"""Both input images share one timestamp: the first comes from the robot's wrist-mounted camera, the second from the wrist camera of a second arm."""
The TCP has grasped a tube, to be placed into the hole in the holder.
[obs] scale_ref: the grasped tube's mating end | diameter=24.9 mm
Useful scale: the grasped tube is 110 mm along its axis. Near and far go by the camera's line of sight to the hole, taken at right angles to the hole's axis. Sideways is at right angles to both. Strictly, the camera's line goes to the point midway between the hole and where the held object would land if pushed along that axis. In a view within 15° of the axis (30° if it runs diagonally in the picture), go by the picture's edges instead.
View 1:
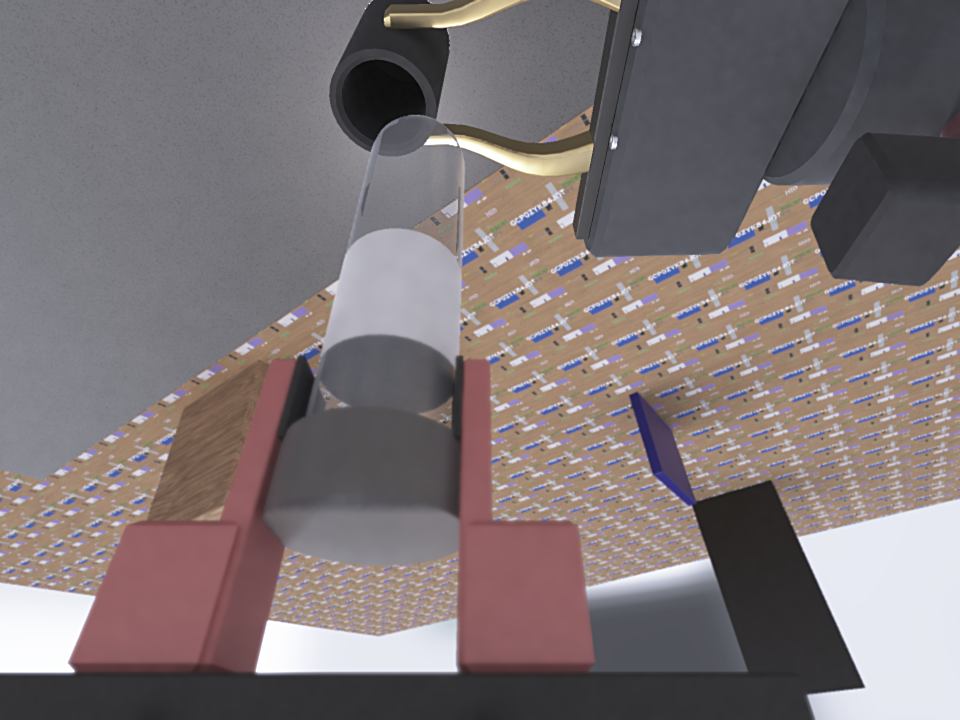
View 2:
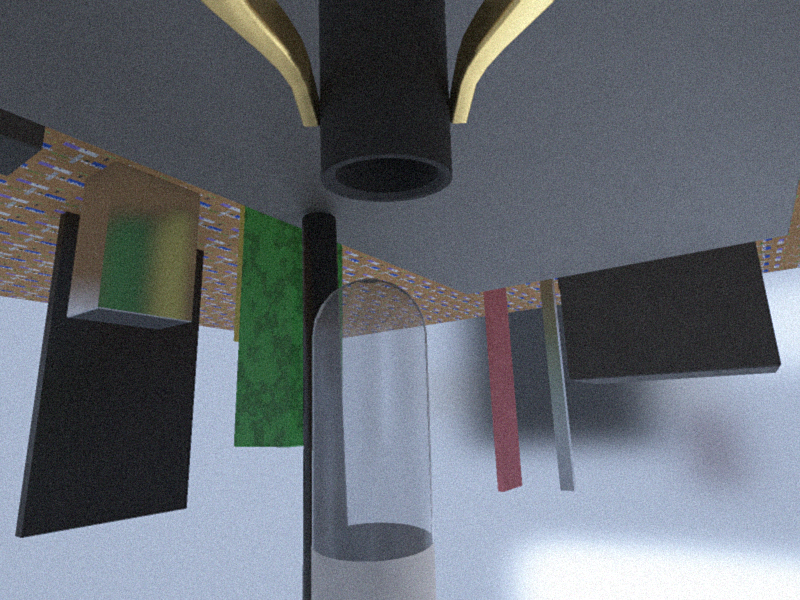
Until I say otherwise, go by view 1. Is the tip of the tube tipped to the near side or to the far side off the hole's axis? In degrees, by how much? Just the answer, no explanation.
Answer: Far side, 1°
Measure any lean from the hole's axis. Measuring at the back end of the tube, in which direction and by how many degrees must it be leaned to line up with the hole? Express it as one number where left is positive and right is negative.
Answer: +2°
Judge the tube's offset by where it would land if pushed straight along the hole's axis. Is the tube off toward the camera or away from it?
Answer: toward
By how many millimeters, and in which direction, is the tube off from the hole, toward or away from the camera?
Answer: 10.2 mm toward the camera
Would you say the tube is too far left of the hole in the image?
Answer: No
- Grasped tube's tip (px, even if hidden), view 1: x=421, y=142
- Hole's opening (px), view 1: x=383, y=107
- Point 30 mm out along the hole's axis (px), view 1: x=366, y=158
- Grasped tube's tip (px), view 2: x=369, y=280
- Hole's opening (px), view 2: x=386, y=181
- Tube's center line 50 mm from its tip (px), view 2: x=373, y=517
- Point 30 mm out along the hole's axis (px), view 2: x=390, y=294
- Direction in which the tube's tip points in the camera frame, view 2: [-0.03, -0.99, 0.17]
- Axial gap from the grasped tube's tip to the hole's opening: 2.90 cm
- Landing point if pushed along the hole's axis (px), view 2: x=366, y=156
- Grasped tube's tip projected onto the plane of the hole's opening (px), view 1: x=432, y=93
